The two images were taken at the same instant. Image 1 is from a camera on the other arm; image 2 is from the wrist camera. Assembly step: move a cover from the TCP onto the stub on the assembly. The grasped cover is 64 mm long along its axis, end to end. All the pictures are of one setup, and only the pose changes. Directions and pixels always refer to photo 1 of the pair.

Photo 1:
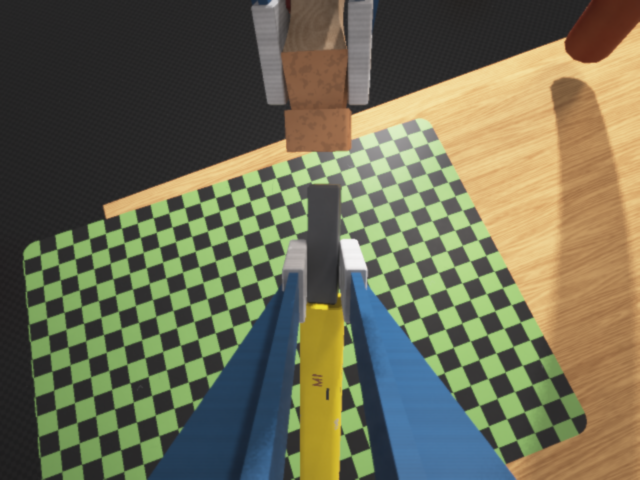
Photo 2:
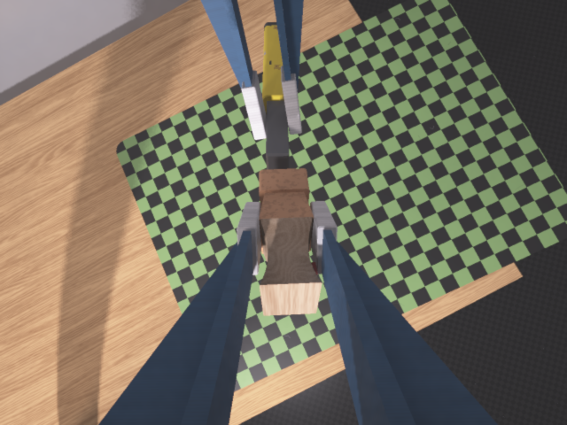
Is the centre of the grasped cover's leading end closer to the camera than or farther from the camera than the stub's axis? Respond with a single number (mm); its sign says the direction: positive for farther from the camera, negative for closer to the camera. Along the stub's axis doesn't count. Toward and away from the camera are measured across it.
3.9

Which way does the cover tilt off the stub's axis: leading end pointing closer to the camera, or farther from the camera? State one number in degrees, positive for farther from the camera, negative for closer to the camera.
5

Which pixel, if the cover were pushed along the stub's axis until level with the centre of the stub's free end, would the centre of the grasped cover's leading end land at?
(320, 183)

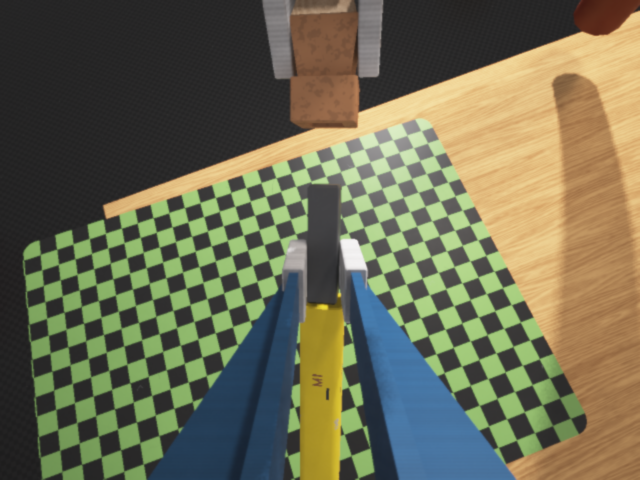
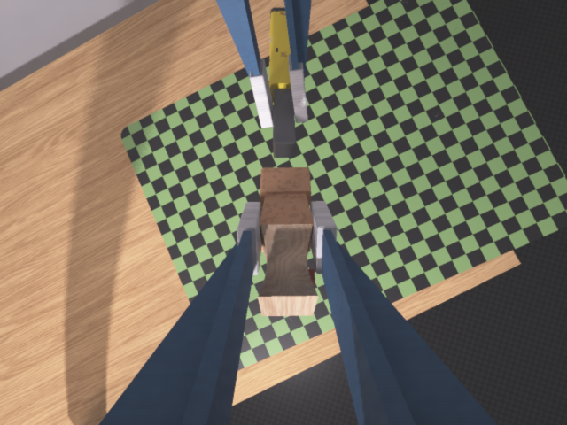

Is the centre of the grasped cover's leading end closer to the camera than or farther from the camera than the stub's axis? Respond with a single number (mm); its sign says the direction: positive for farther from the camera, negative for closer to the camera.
0.0

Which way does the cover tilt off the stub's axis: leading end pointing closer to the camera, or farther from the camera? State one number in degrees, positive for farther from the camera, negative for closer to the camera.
0

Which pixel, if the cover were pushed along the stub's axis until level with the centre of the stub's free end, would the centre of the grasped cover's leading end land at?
(325, 184)

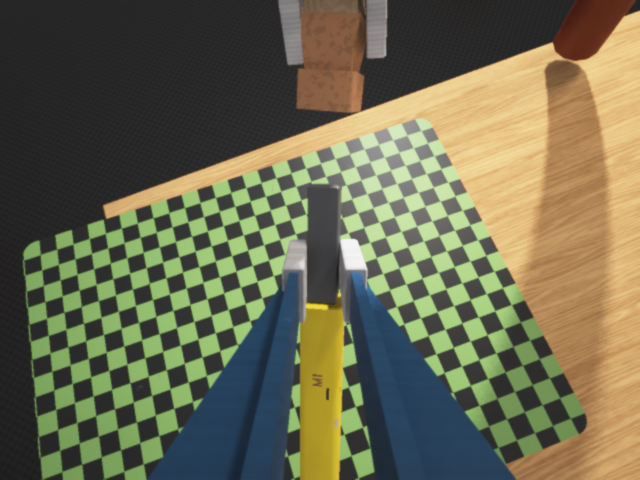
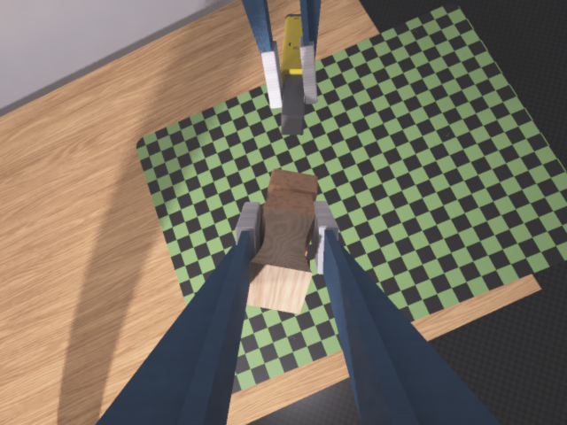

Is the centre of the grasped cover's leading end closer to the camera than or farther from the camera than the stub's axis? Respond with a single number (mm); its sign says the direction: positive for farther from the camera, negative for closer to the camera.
18.7

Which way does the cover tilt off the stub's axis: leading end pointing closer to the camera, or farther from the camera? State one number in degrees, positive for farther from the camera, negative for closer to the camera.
10

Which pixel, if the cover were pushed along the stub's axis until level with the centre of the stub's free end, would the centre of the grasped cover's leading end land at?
(328, 182)

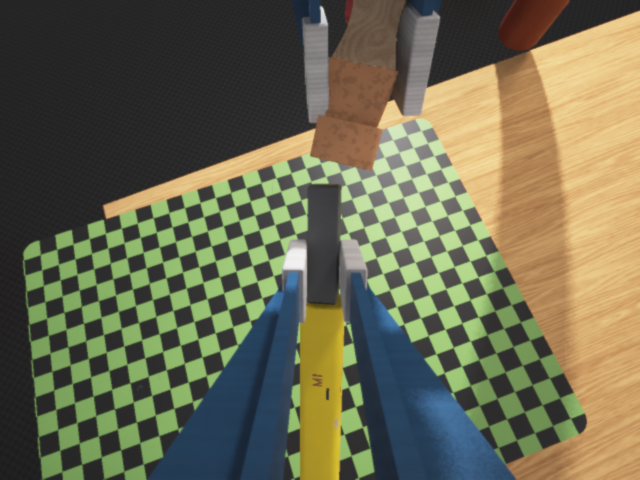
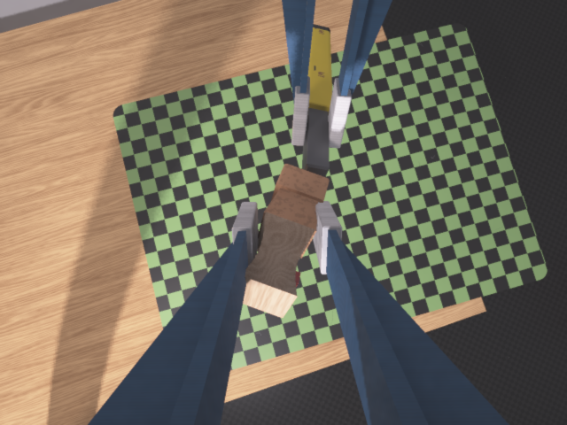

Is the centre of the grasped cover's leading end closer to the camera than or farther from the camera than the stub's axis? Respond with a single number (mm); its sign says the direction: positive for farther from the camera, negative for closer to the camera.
0.5

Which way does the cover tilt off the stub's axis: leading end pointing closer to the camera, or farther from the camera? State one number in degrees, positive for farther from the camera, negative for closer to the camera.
3

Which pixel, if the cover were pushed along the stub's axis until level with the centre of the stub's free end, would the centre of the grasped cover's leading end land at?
(342, 184)
